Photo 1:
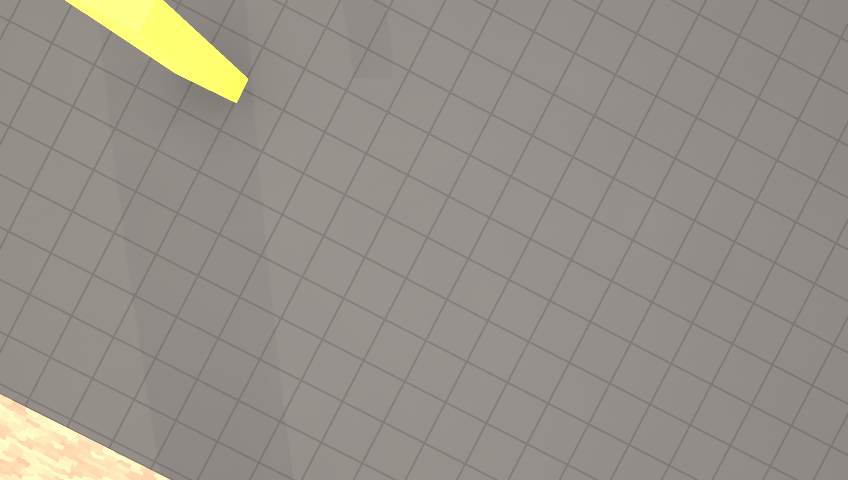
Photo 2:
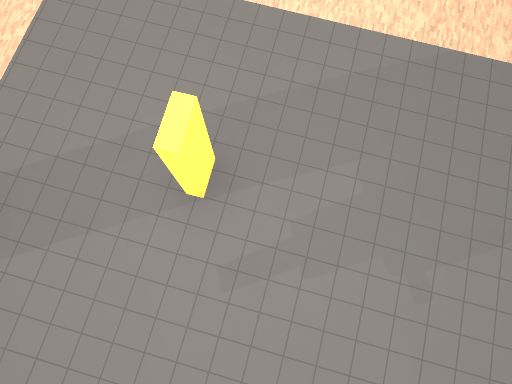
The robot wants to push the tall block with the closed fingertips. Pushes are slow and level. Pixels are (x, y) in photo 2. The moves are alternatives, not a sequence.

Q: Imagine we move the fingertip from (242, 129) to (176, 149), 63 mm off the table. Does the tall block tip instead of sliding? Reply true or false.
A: true

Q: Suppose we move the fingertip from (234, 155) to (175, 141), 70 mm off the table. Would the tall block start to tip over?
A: Yes.

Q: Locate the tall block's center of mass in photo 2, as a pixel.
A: (190, 154)
